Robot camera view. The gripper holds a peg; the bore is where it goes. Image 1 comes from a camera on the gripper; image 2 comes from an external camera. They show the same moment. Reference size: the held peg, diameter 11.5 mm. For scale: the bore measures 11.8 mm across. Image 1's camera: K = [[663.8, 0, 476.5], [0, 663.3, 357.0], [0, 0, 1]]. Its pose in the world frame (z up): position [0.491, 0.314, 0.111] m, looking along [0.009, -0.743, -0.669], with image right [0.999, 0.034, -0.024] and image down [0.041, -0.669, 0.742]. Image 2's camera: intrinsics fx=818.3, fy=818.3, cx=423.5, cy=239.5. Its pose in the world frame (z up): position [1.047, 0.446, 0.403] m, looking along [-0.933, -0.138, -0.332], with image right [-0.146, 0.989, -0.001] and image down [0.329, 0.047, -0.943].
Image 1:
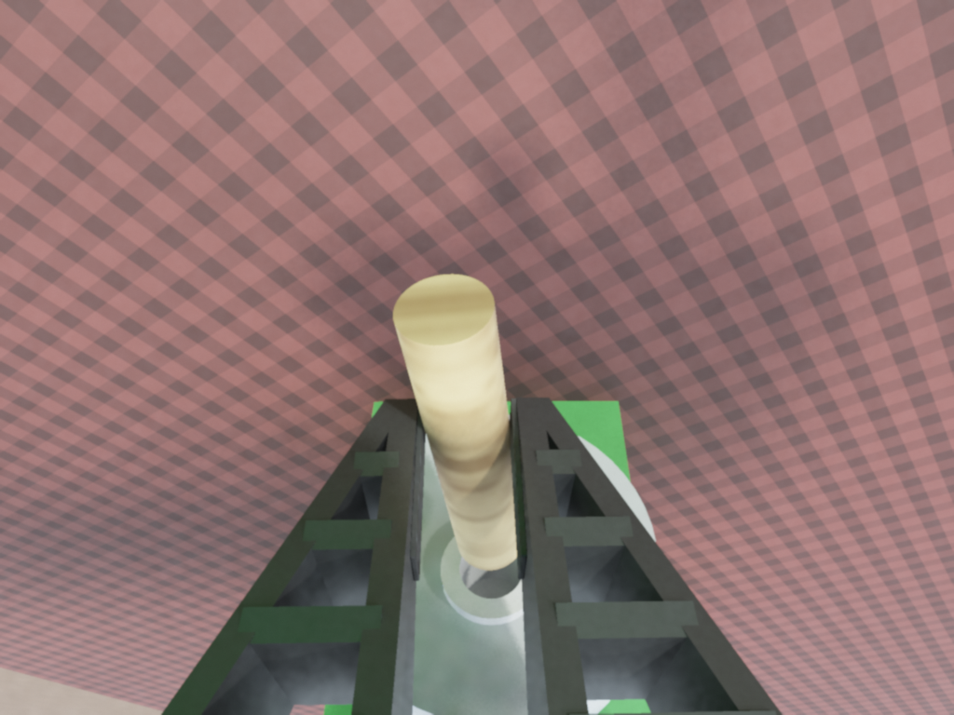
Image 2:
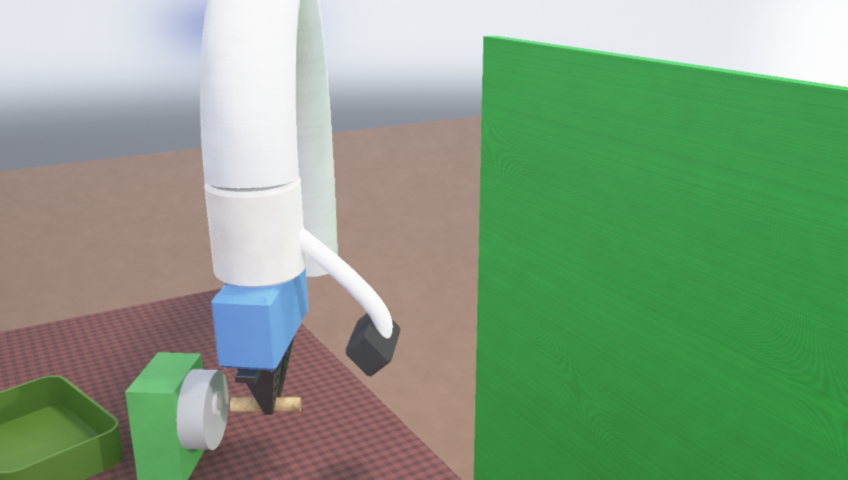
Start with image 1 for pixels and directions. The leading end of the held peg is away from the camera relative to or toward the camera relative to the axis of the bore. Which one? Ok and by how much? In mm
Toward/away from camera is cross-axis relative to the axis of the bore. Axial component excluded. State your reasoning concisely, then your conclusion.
Image 1: leading end at [490, 538], bore at [491, 567]
Image 2: leading end at [231, 404], bore at [219, 403]
Let g be the gap along the axis, d the offset away from image 1's camera, and s the offset to the right in image 1
s ≈ 0.0 mm
In image 1 it looks 4.8 mm out along the axis: 0.42 g + 0.91 d = 4.8
In image 2 it looks 9.7 mm out along the axis: 0.95 g + 0.17 d - 0.25 s = 9.7
Solving: g = 10.1 mm, d = 0.6 mm
So: Away, 0.6 mm

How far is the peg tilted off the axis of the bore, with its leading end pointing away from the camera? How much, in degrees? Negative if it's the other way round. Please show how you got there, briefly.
If it were straight, the peg would be seen about 27° from end-on
It's seen about 27° from end-on
Its tail end leans 27 - 27 = 0°
So: 0

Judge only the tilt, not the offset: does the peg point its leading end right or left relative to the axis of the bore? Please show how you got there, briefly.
Leading end at [490, 538]
50 mm back along its center line: [450, 343]
If it were straight, that would be at [481, 341]
The difference has a component of 30.6 px left
At about 8.41 px/mm, that's 30.6 / 8.41 = 3.6 mm
Its tail end leans asin(3.6 / 50) = 4° that way, so its leading end points right
So: Right
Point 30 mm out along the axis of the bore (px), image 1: [487, 481]
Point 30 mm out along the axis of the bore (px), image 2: [255, 404]
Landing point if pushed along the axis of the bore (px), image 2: [219, 404]
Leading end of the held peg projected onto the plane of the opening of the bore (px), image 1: [491, 563]
